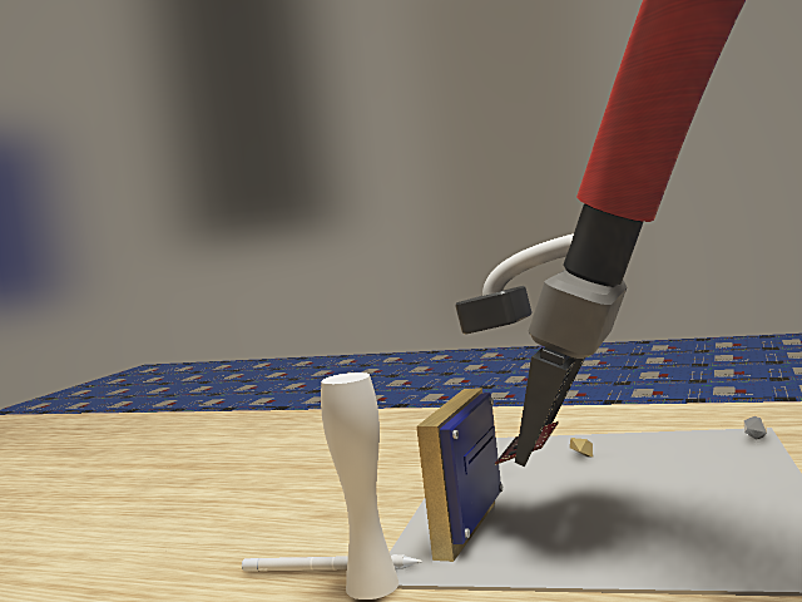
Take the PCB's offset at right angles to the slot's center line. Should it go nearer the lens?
Yes
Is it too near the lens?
No
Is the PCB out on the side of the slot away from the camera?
Yes
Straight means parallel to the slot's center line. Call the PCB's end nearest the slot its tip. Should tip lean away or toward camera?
toward
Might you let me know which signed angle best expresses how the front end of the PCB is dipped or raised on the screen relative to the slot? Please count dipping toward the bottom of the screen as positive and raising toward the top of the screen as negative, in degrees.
+19°
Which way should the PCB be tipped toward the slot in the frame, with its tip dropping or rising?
rising
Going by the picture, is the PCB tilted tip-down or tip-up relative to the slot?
tip-down
